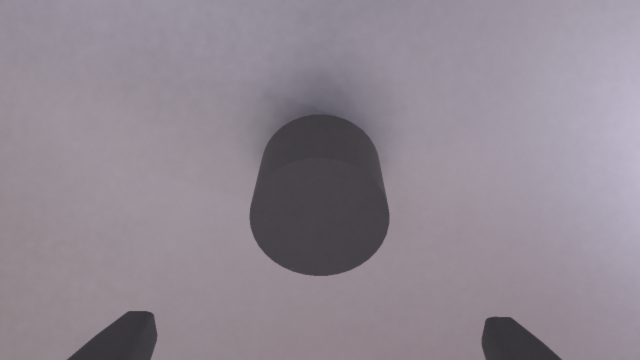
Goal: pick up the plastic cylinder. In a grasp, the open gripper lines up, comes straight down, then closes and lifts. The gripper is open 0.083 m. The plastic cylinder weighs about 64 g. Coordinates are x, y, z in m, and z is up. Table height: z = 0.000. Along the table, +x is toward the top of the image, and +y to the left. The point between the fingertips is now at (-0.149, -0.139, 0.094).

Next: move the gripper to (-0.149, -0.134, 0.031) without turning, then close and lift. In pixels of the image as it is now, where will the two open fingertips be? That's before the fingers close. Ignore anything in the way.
(191, 199) and (422, 202)

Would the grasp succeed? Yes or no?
Yes

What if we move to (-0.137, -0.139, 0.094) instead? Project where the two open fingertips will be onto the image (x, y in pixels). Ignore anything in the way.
(148, 287) and (490, 293)
